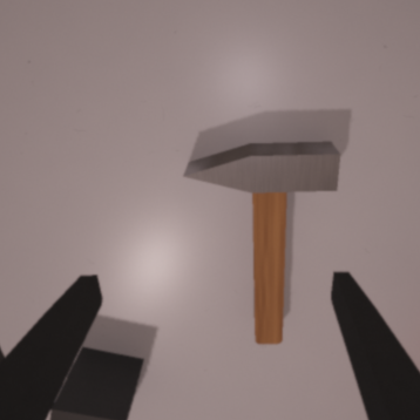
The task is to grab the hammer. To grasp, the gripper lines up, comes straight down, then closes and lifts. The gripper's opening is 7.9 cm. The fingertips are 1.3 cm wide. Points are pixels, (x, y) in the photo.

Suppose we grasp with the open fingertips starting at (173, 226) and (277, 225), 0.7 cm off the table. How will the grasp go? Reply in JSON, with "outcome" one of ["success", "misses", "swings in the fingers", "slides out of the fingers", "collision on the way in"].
{"outcome": "collision on the way in"}
